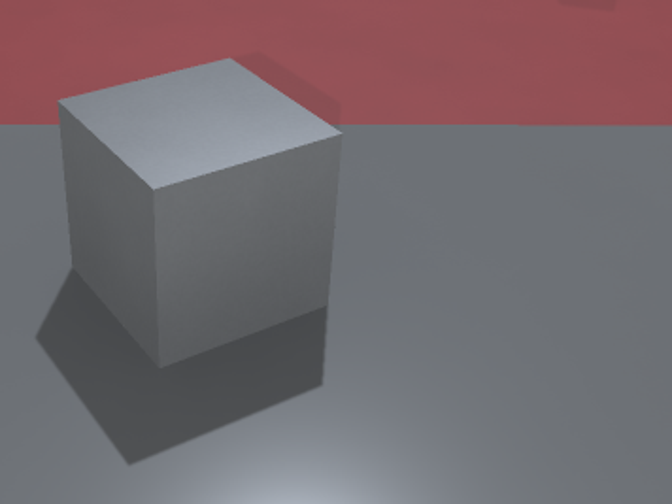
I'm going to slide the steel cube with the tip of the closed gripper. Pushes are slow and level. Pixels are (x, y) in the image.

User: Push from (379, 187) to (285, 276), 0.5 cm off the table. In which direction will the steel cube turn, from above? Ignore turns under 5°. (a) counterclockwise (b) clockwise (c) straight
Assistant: b
